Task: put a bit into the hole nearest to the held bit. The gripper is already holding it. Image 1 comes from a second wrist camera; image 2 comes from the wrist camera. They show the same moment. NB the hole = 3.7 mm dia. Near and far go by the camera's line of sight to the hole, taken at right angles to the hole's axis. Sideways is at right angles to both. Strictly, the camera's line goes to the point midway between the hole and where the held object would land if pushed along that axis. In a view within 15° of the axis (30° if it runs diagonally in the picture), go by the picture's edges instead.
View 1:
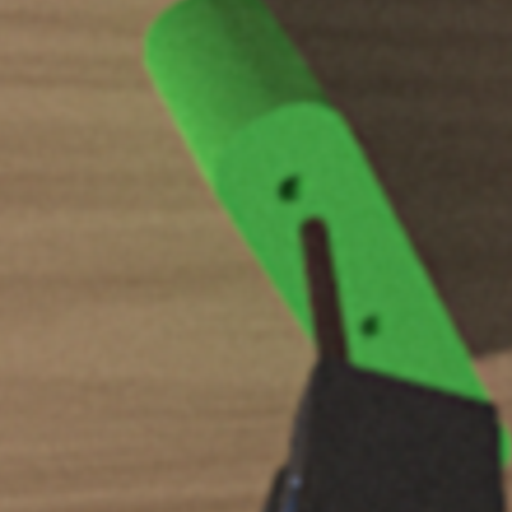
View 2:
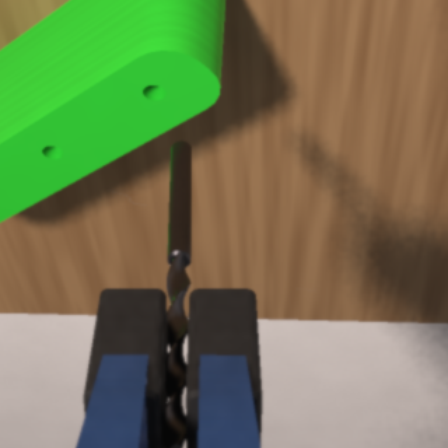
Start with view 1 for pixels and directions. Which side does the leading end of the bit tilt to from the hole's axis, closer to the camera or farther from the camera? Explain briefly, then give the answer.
Leading end at (313, 227)
20 mm back along its center line: (331, 342)
If it were straight, that would be at (393, 360)
The difference has a component of 38.7 px closer to the camera
At about 7.68 px/mm, that's 38.7 / 7.68 = 5.0 mm
Its rear end leans asin(5.0 / 20) = 14° that way, so its leading end points farther from the camera
Final answer: farther
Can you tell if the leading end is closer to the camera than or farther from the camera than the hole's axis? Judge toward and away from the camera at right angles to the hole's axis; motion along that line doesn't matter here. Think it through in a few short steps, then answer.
View 1: leading end at (313, 227), hole at (292, 188)
View 2: leading end at (181, 148), hole at (154, 92)
Let g be the gap along the axis, d the offset away from view 1's camera, and s the offset to the right in view 1
s ≈ -0.3 mm
In view 1 it looks 4.2 mm out along the axis: 0.66 g + 0.75 d = 4.2
In view 2 it looks 4.8 mm across the axis (right is positive): -0.66 d + 0.75 s = 4.8
Solving: g = 15.0 mm, d = -7.6 mm
Final answer: closer
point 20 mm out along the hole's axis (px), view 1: (363, 305)
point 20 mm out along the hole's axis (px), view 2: (143, 196)
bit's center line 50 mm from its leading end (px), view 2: (176, 408)
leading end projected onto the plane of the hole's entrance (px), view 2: (188, 71)
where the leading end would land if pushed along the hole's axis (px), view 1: (261, 142)
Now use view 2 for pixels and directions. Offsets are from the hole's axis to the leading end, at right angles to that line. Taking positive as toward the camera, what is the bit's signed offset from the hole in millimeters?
+5.8 mm
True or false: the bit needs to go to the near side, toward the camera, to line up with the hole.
False
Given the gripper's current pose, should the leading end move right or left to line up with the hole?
left
